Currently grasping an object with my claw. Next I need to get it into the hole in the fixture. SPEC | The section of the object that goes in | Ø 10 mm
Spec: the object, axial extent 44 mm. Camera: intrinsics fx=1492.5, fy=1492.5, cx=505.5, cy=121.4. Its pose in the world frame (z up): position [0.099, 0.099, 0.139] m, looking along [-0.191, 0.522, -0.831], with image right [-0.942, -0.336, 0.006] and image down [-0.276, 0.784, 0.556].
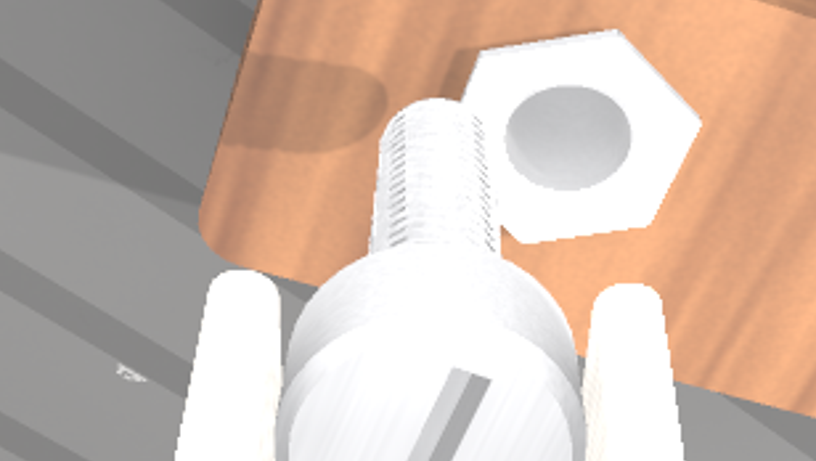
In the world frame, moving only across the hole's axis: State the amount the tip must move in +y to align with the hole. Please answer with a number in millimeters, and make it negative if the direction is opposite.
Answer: -1.6
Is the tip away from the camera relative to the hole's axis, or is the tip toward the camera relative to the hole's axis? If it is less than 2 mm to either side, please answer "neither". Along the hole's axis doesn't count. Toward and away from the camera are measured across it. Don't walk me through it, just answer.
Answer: Toward
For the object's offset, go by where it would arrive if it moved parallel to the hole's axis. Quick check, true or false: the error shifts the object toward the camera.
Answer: True
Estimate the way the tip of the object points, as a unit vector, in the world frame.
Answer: [-0.03, 0.16, -0.99]
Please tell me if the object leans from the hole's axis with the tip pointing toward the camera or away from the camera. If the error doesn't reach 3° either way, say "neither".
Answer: Away
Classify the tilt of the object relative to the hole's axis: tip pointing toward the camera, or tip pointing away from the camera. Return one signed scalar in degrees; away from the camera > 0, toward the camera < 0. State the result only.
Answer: 10
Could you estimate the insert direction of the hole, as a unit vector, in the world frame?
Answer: [0.00, 0.00, -1.00]
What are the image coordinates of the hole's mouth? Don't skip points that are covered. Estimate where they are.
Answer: (568, 145)
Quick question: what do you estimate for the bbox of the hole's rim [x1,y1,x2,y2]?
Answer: [503, 90, 632, 196]
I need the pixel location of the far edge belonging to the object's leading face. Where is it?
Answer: (439, 197)
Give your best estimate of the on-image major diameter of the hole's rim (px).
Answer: 129 px
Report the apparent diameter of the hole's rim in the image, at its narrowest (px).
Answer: 105 px
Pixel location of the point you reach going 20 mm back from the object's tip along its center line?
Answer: (434, 262)
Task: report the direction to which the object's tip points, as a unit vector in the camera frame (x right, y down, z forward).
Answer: [-0.03, -0.41, 0.91]
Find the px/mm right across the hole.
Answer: 11.2
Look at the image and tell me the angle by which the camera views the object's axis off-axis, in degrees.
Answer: 25°
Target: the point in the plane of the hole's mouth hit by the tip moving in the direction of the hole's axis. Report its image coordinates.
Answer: (438, 123)
